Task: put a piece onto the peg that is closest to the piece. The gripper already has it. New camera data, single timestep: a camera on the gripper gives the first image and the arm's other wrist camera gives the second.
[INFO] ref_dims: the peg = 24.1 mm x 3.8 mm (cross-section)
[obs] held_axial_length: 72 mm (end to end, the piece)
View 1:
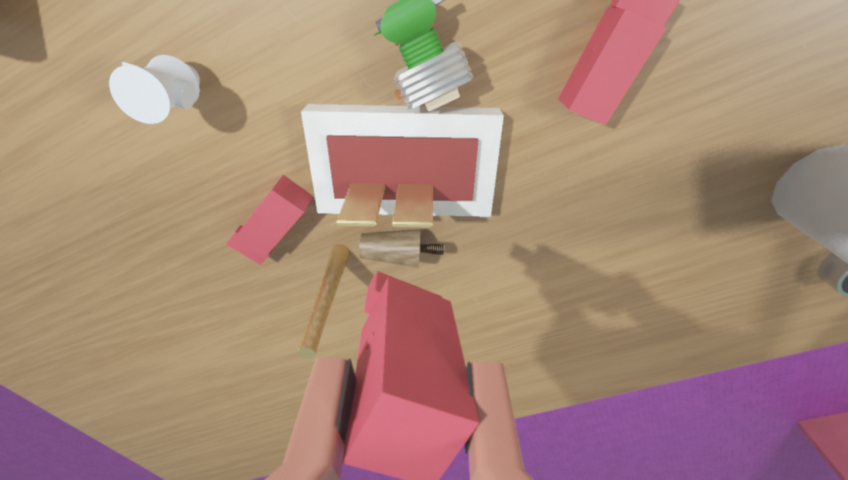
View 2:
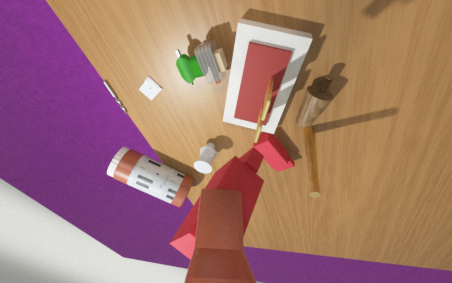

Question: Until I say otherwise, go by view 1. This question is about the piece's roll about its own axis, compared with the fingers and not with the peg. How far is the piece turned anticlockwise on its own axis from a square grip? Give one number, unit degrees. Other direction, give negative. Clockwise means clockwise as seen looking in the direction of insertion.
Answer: -25
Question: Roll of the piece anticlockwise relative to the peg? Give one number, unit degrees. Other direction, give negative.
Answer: -26
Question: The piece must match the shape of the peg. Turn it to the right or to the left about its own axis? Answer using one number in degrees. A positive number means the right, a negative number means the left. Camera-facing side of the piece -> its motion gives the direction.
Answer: -26
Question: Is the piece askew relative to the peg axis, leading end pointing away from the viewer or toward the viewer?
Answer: Away
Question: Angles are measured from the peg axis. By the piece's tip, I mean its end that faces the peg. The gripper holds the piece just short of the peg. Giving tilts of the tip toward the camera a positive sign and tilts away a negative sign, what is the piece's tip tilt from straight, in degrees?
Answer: -12°
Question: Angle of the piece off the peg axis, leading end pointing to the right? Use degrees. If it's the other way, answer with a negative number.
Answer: -3
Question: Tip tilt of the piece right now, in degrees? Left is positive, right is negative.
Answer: +3°
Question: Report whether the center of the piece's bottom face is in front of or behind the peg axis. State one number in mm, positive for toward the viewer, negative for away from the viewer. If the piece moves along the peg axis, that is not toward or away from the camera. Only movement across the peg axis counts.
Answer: 9
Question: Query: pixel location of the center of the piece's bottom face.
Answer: [405, 293]
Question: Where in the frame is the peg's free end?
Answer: [412, 225]
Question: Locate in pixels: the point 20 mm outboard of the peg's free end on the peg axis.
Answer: [410, 245]
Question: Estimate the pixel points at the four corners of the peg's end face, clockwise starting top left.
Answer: [393, 223], [430, 224], [430, 227], [393, 226]
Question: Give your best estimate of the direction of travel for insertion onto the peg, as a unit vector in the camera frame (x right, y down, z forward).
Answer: [0.01, -0.56, 0.83]
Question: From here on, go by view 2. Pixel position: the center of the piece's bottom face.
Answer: [246, 161]
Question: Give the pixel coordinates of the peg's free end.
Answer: [265, 111]
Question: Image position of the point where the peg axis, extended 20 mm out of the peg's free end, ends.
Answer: [263, 124]
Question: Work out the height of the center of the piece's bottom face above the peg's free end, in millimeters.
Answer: 68
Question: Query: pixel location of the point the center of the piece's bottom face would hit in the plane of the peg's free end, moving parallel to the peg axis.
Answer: [256, 109]
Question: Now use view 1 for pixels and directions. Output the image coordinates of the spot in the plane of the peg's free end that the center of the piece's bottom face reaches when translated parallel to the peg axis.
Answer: [412, 212]
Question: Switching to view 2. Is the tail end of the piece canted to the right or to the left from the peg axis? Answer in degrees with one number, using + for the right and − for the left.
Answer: -11
